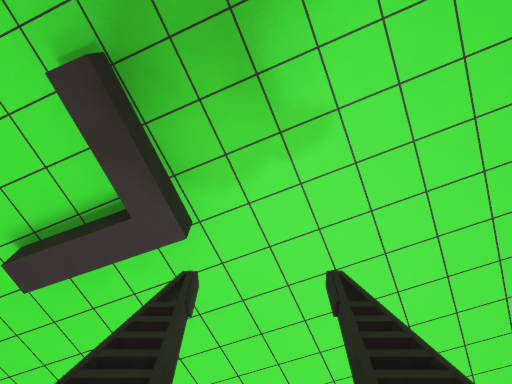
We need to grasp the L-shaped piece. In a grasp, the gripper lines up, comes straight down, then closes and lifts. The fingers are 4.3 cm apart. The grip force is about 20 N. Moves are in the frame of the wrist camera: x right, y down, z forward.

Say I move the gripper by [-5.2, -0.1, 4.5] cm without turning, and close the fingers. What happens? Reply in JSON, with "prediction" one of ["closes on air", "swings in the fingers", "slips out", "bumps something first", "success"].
{"prediction": "closes on air"}

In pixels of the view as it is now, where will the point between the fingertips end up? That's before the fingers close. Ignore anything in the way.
[149, 252]

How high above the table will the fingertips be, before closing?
3.7 cm

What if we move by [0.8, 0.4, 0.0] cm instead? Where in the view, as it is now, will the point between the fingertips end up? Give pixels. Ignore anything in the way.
[286, 290]

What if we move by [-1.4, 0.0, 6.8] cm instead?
[233, 247]

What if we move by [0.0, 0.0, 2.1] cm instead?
[261, 265]

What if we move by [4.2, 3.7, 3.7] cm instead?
[356, 342]
